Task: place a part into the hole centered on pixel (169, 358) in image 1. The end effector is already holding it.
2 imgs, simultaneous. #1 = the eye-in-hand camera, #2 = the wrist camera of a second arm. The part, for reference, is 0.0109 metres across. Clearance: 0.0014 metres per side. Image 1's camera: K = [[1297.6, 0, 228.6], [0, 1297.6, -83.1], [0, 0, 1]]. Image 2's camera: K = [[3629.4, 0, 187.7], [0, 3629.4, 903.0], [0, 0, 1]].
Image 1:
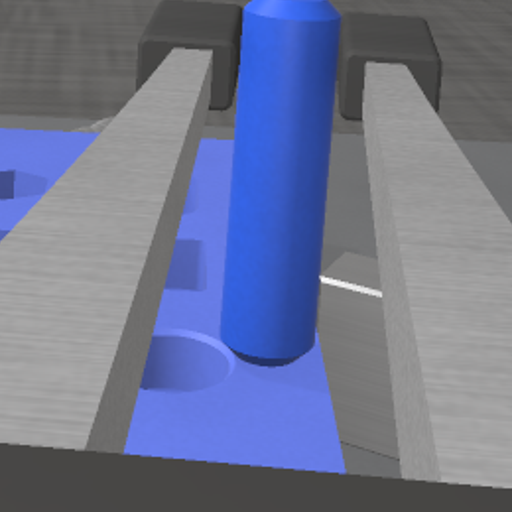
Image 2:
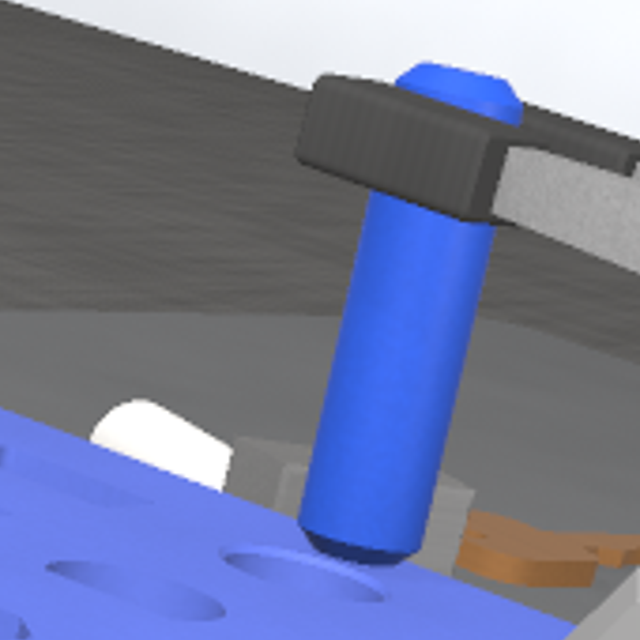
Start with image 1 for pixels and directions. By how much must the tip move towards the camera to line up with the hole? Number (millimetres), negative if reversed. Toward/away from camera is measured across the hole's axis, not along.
2
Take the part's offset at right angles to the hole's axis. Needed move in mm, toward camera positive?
2 mm
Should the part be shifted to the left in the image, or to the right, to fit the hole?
It should be shifted to the left.
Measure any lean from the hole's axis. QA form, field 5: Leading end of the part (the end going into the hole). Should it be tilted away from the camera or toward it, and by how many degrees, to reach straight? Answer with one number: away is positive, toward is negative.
3°
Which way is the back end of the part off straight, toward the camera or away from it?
Away from the camera, by 3°.
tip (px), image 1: [265, 352]
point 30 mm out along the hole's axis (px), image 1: [184, 101]
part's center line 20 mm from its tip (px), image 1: [279, 182]
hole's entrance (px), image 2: [305, 572]
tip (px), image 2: [354, 555]
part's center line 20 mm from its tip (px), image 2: [406, 326]
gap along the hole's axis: 0 mm
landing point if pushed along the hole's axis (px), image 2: [353, 559]
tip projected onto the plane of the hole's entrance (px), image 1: [265, 355]
